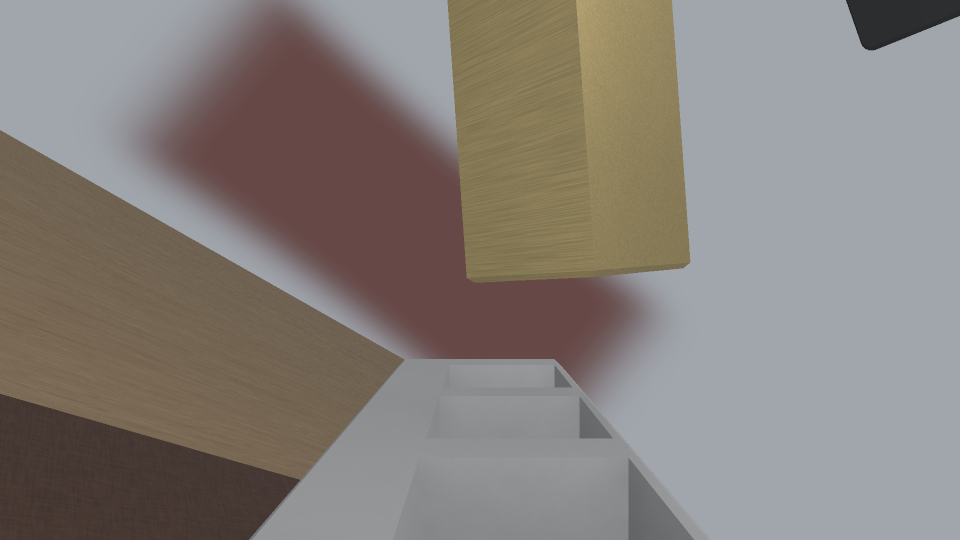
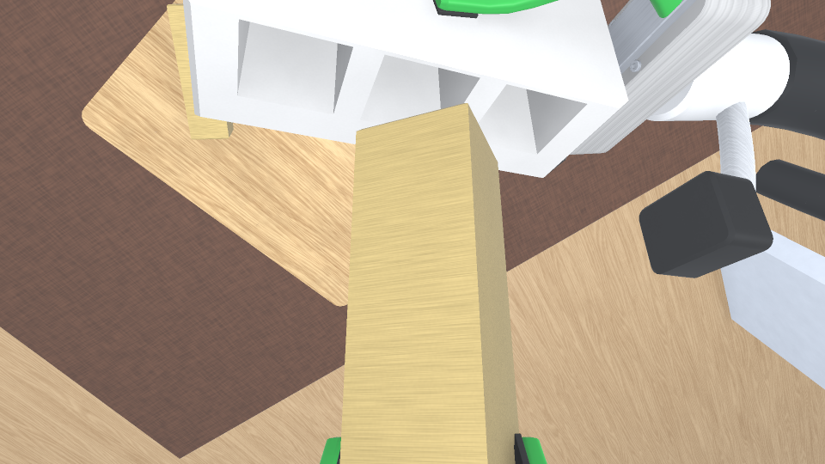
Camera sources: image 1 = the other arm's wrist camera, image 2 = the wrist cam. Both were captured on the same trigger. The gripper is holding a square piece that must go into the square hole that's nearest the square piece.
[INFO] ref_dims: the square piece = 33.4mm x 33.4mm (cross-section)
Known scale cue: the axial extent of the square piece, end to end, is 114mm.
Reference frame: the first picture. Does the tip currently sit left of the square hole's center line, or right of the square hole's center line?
right

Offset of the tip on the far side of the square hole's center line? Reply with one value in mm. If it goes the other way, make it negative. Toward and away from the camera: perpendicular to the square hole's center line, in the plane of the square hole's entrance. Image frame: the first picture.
2.8

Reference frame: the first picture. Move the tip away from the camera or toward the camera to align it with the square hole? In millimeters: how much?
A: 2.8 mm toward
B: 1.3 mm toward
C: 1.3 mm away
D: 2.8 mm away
A

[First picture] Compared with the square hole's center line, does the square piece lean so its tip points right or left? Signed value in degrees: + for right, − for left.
4

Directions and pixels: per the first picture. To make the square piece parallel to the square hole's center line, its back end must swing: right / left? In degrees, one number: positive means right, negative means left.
4
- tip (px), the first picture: (577, 275)
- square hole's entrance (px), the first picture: (513, 414)
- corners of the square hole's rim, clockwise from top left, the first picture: (439, 396), (579, 396), (613, 438), (425, 438)
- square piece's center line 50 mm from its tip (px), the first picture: (561, 41)
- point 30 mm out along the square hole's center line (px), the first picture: (513, 271)
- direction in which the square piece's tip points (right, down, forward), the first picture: [0.07, 1.00, 0.00]
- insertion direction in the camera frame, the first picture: [0.00, 1.00, 0.00]
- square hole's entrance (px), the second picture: (416, 99)
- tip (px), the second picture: (430, 144)
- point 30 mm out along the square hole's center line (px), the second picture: (419, 170)
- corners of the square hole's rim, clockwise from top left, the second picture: (384, 54), (480, 77), (442, 136), (359, 119)
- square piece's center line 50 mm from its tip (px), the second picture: (434, 305)
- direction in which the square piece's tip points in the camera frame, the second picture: [0.00, -0.93, 0.37]
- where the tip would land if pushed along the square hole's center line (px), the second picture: (427, 72)
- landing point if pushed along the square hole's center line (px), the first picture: (577, 412)
